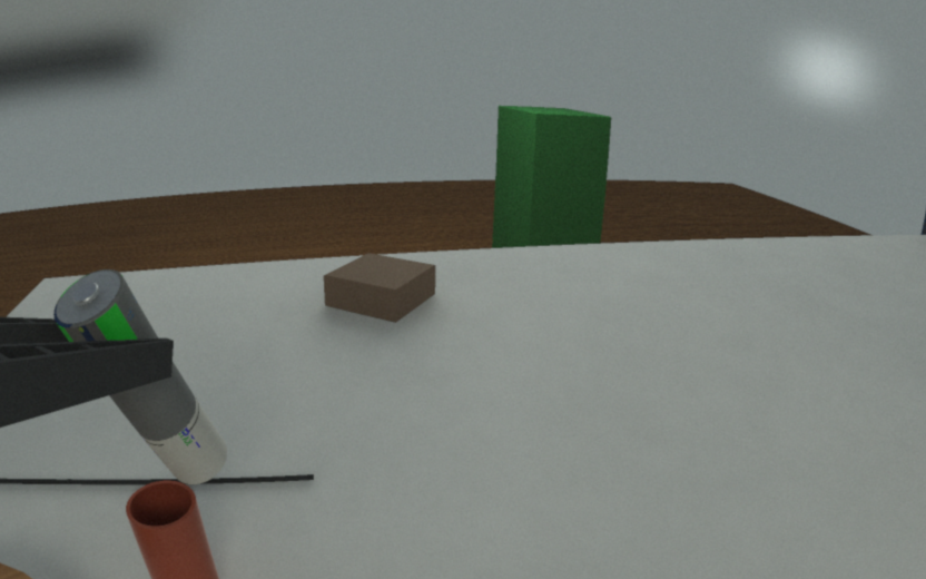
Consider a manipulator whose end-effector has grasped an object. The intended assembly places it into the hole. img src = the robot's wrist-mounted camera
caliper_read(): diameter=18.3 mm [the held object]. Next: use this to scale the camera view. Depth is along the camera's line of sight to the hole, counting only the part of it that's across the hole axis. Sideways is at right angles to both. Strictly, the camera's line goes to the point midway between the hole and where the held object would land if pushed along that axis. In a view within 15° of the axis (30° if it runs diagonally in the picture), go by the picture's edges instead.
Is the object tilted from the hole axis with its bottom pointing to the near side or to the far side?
far side

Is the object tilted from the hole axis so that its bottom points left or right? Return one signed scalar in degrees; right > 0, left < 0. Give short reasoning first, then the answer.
Bottom at [199, 458]
50 mm back along its center line: [117, 343]
If it were straight, that would be at [168, 298]
The difference has a component of 58.5 px left
At about 4.0 px/mm, that's 58.5 / 4.0 = 14.6 mm
Its rear end leans asin(14.6 / 50) = 17° that way, so its bottom points right
So: 17

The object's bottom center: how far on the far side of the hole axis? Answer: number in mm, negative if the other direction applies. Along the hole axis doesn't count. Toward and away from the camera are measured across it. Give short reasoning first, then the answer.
Bottom at [199, 458], hole at [160, 503]
Gap along the axis ≈ 7.7 mm
Pushed straight in, it lands at [203, 478]
Its miss has a component of 15.1 px to the far side
Scale that way ≈ 2.14 px/mm
Offset = 15.1 / 2.14 = 7.1 mm
So: 7.1

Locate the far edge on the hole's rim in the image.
[156, 484]

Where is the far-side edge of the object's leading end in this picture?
[190, 436]

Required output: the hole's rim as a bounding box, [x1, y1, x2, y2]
[129, 483, 191, 525]

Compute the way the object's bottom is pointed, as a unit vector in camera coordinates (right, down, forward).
[0.13, 0.73, 0.67]

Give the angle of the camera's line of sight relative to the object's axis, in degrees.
41

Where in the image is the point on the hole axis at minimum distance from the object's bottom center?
[154, 483]
